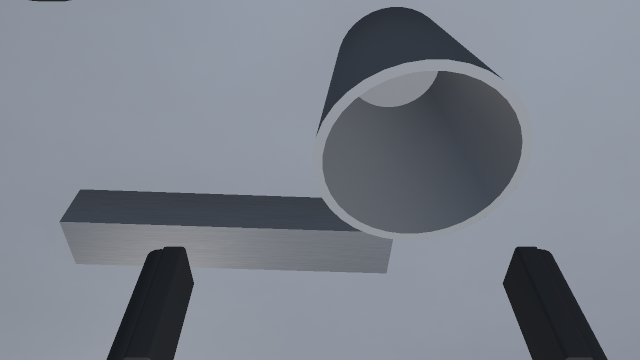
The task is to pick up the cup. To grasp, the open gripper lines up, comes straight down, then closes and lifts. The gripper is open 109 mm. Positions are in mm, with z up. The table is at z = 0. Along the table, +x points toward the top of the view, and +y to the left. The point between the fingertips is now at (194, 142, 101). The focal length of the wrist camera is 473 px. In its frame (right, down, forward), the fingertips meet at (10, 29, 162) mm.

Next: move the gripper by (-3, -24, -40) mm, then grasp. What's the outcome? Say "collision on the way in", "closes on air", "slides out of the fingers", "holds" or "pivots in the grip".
slides out of the fingers

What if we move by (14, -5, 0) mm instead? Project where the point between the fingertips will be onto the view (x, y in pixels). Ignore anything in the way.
(365, 236)

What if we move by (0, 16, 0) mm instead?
(301, 265)

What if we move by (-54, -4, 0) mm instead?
(354, 355)

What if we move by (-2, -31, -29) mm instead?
(422, 214)
